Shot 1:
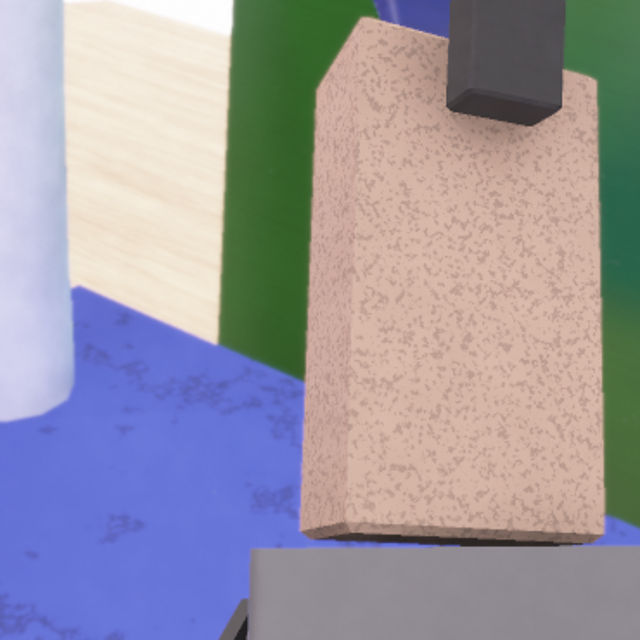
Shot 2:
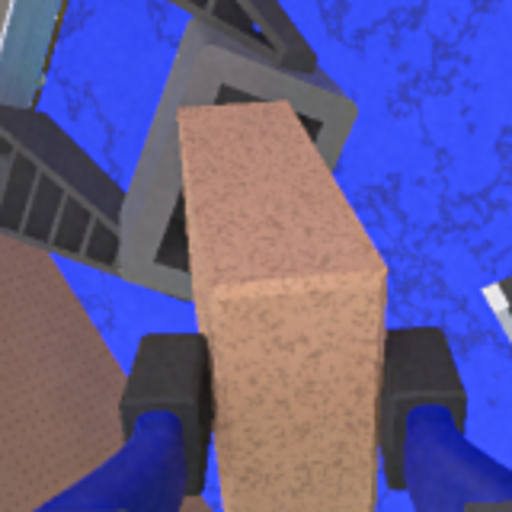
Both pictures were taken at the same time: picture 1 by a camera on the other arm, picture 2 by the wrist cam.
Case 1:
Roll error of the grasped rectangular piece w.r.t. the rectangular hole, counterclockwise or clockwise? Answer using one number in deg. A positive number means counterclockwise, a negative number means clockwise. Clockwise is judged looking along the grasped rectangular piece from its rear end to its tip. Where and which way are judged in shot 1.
24
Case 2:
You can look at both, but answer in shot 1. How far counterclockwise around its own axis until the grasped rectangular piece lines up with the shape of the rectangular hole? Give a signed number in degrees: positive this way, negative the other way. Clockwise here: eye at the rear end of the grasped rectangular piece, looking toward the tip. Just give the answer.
-24
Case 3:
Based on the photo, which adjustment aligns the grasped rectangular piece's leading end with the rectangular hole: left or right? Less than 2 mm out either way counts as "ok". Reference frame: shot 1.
ok
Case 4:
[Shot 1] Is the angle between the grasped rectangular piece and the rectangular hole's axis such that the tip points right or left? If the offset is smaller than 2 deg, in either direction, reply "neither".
neither
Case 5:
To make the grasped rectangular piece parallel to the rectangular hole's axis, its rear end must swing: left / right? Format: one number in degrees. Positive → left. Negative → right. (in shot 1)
1
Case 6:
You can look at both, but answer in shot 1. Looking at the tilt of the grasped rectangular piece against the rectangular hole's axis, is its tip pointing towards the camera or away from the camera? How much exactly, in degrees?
0 deg
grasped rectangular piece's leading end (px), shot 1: (449,541)
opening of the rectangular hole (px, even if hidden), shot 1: (448,552)
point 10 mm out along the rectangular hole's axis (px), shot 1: (448,479)
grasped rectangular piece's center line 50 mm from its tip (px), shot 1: (453,197)
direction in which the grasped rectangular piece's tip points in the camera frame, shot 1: [-0.02, 0.98, -0.18]
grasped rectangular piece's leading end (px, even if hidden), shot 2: (237,197)
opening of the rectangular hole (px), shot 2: (236,193)
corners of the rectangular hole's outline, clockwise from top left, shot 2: (221,82), (323,122), (249,291), (152,262)
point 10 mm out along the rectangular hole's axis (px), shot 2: (242,213)
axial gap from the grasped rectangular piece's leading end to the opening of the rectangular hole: 1.5 mm
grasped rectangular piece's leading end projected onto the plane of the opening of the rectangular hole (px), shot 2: (236,194)
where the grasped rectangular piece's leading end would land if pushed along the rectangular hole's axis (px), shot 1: (450,552)
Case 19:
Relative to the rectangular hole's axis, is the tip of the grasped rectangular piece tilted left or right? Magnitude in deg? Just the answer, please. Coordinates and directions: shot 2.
0 deg
